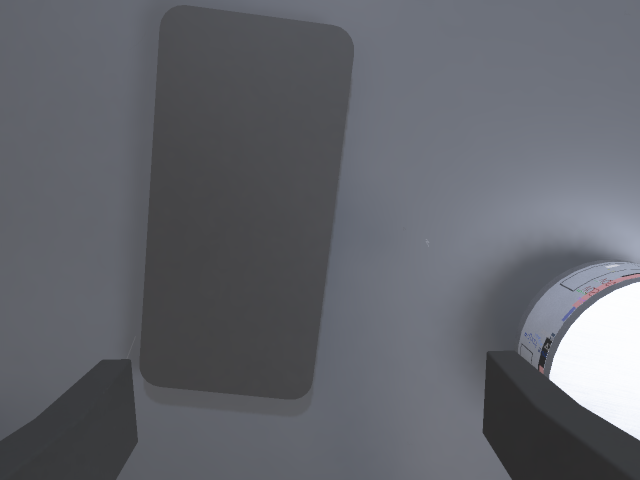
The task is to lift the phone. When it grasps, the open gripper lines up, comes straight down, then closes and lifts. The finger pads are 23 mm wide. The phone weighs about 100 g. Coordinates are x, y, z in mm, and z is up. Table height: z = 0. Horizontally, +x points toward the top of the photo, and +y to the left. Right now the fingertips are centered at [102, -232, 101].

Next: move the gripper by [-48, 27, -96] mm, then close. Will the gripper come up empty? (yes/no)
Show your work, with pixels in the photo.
Open fingertips: [152, 395] and [348, 391]
Their height above the table: 6 mm
Way in: a finger hits the phone at [148, 377].
Answer: yes
